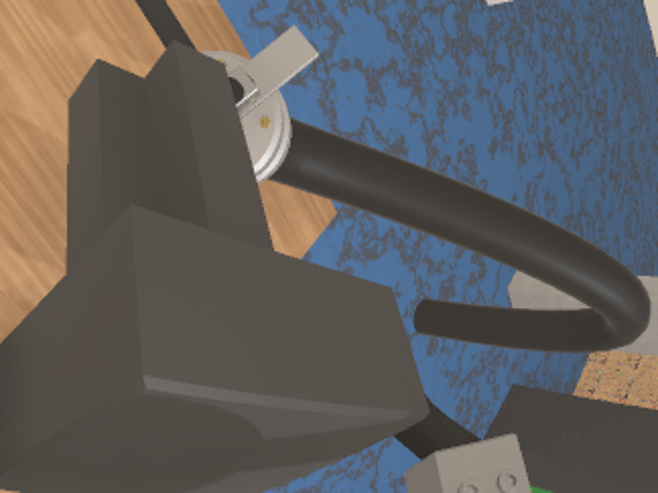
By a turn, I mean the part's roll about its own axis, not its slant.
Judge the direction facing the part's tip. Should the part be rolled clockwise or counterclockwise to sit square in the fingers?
Clockwise

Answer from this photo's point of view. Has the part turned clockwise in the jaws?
Yes

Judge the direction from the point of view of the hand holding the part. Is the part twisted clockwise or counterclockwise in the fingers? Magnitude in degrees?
Clockwise, 28.3°

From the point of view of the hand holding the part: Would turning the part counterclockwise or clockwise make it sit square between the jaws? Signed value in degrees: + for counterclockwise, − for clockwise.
28.3

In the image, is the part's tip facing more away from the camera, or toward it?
Away
